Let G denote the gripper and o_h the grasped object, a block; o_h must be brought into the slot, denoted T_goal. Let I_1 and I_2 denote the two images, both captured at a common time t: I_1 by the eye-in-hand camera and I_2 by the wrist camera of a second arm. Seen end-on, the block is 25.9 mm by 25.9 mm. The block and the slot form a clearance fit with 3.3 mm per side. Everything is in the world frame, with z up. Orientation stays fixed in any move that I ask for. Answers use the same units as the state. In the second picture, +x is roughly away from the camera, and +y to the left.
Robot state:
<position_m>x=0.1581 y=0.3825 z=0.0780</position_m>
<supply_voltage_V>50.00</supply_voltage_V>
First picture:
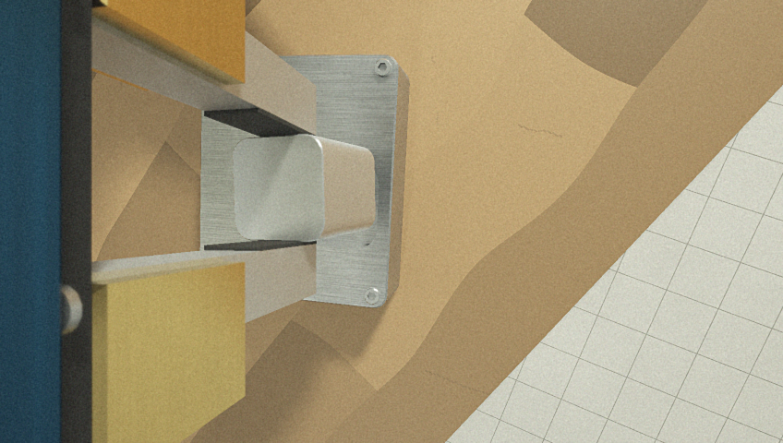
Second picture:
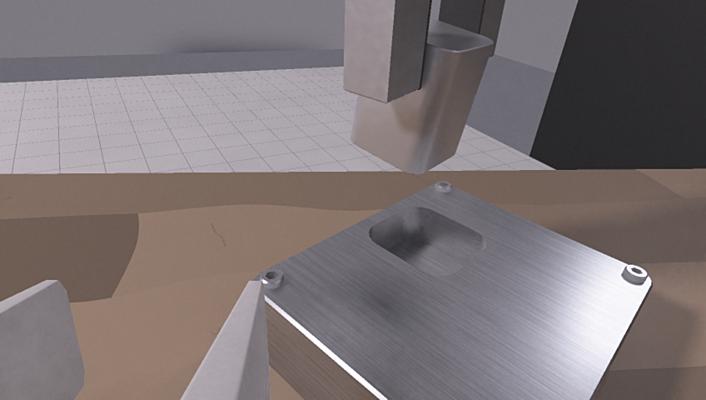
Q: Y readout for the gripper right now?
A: 0.3825

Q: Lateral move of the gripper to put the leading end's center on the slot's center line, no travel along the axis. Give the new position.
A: x=0.1568 y=0.3700 z=0.0780

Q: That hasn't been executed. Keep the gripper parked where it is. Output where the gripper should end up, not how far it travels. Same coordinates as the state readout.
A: x=0.1581 y=0.3825 z=0.0780
